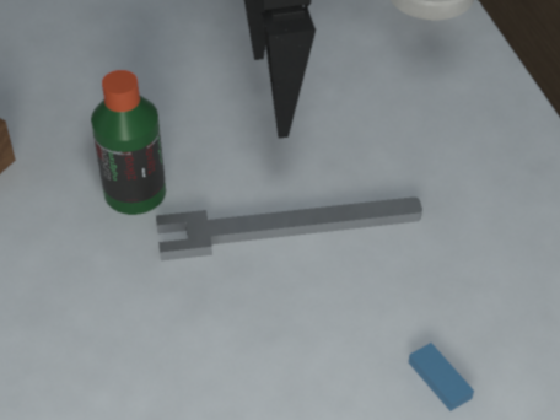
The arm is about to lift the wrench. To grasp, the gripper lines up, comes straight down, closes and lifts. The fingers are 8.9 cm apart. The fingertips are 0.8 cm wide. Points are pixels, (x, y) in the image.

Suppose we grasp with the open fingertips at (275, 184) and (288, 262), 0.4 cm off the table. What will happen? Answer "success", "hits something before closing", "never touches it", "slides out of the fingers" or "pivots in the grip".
success
